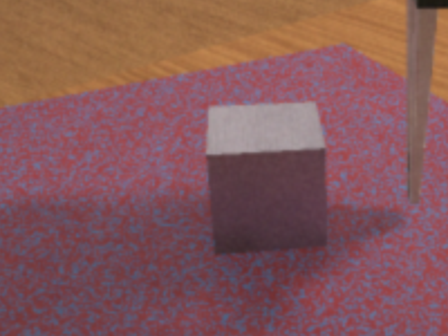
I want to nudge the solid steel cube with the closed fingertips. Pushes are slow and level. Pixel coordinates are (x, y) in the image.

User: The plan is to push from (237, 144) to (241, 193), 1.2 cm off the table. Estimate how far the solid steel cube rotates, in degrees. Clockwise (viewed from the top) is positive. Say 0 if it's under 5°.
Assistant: -32

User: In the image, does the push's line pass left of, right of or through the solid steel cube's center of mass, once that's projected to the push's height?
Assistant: Left of it

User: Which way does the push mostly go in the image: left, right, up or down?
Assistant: down
